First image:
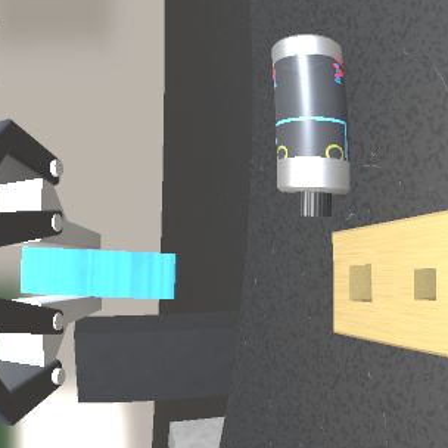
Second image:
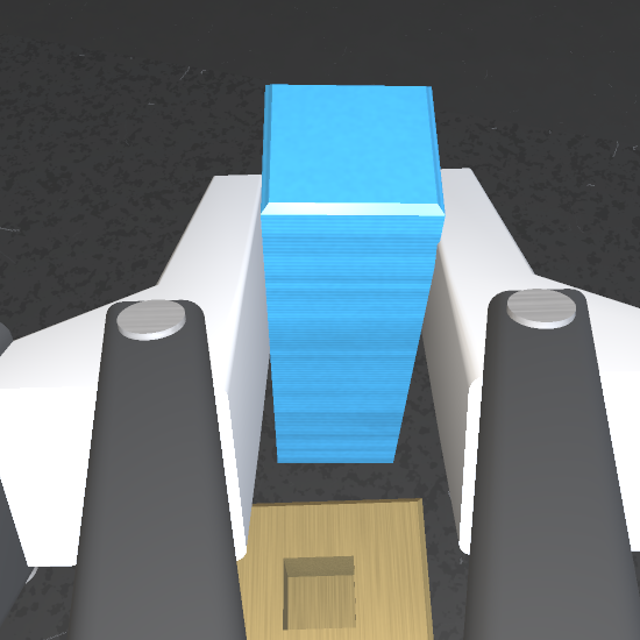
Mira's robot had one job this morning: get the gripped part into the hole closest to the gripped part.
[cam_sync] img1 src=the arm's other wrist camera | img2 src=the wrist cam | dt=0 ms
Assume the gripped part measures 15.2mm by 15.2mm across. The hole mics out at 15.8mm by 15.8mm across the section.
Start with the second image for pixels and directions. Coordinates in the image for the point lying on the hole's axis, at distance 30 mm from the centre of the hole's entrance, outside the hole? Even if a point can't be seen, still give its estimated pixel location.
(312, 546)

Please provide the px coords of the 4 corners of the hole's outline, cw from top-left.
(283, 558), (353, 555), (356, 627), (282, 629)

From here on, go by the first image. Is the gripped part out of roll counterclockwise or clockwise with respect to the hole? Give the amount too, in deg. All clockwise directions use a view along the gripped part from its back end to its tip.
0°

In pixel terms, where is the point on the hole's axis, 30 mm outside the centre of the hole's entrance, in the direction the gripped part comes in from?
(304, 286)

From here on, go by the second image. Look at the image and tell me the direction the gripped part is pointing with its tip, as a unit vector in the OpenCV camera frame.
[-0.03, 0.52, 0.85]

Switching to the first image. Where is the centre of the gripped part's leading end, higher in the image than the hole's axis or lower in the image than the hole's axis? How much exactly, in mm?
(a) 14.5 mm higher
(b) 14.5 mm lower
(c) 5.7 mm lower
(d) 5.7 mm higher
d

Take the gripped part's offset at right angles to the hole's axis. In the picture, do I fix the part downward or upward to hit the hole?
Fix it downward in the picture.

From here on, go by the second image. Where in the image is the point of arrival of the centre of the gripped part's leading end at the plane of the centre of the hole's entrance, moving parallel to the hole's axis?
(344, 592)

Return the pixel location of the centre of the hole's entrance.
(319, 592)

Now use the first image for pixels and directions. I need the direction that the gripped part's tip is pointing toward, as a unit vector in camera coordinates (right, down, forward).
[0.99, 0.05, 0.11]

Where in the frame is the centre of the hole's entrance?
(360, 283)

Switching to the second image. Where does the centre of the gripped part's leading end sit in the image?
(334, 413)

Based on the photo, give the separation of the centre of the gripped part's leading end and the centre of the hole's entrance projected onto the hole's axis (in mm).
84.8 mm

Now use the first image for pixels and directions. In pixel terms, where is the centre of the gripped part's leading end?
(171, 276)

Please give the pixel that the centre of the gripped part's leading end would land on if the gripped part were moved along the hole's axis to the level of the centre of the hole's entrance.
(360, 270)

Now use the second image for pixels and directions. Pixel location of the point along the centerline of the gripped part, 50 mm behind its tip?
(350, 156)

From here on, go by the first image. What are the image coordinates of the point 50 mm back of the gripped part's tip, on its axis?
(30, 270)

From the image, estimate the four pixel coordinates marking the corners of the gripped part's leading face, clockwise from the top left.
(168, 257), (176, 256), (175, 297), (167, 294)

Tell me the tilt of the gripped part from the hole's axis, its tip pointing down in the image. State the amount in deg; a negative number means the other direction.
3

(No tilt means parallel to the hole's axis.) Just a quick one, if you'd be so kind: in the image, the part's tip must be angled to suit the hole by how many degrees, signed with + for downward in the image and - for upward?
-3°

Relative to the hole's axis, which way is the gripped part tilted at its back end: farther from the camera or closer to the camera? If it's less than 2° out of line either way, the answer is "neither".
neither

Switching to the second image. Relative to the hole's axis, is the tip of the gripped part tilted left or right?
Left

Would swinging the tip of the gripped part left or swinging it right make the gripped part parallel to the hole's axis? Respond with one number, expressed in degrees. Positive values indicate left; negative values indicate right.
-3
